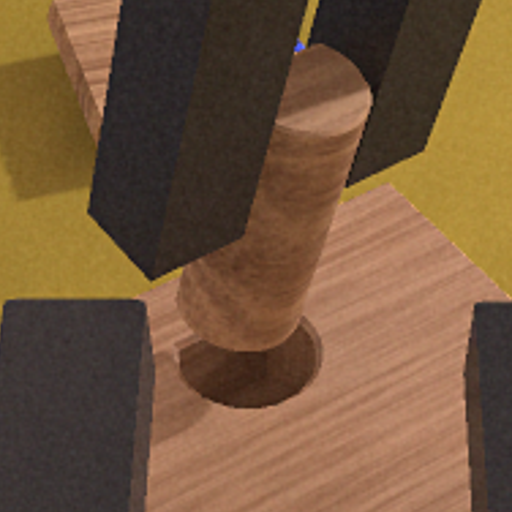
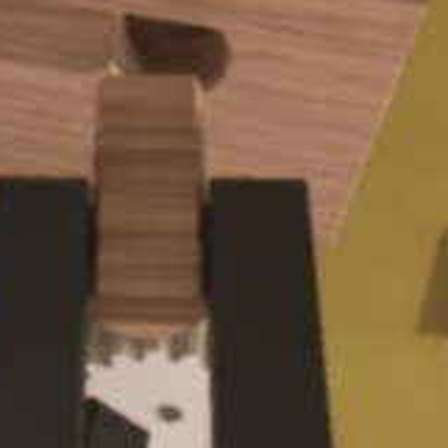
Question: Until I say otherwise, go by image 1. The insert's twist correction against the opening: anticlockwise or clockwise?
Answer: The twist correction is clockwise.
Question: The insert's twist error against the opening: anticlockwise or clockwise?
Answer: The twist error is anticlockwise.
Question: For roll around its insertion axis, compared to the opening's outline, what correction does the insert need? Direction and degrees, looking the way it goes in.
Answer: Clockwise 7°
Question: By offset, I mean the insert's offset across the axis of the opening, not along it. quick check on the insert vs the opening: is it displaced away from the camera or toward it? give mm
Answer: toward the camera, 1 mm
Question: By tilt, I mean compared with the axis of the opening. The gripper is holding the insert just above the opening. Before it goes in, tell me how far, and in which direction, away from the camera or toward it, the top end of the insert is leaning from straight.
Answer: 2 degrees, toward the camera
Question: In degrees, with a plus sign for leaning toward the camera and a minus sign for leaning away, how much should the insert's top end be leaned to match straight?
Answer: -2°
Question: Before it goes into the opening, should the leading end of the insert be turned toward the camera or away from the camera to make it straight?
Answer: toward
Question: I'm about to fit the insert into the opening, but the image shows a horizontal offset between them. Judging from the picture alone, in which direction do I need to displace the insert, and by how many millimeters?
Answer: Right, 1 mm.
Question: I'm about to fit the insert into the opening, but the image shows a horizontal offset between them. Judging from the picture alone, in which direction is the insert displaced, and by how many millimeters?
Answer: Left, 1 mm.
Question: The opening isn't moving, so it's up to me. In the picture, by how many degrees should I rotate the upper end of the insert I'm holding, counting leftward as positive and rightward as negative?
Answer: 10°
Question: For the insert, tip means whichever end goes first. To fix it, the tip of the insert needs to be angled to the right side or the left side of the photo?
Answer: It needs to be angled to the right side.
